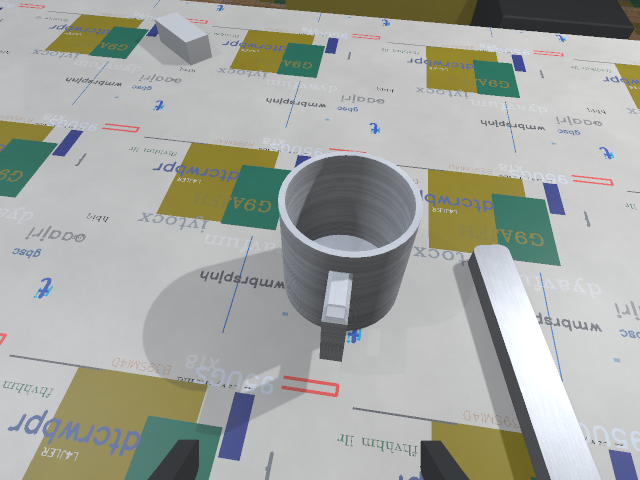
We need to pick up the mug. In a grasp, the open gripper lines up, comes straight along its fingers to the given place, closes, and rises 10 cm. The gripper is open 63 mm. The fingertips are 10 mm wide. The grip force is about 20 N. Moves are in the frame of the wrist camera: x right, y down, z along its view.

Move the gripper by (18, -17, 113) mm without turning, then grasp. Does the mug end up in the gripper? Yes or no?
Yes

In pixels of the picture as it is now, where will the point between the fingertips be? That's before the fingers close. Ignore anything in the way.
(347, 320)

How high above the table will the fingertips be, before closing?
29 mm
